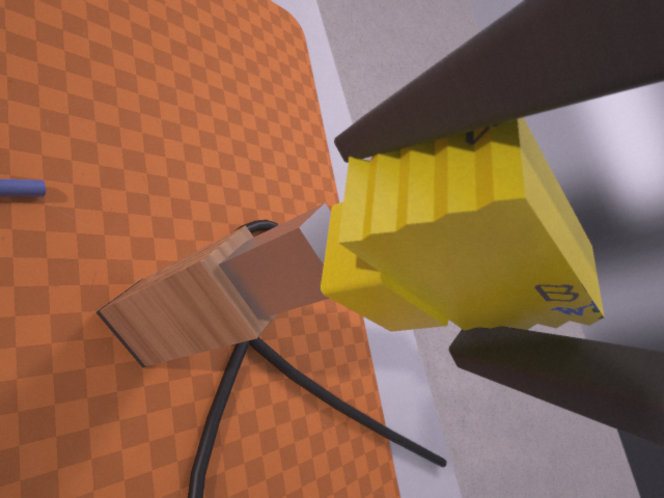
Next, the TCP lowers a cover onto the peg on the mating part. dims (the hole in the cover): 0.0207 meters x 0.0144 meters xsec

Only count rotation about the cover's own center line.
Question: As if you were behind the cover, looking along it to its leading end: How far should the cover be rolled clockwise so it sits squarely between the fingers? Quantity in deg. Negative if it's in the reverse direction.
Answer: 29
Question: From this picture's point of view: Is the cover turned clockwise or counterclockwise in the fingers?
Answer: counterclockwise
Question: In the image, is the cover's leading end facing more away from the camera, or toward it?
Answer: away
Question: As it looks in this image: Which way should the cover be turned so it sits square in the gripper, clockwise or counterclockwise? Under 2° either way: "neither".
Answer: clockwise
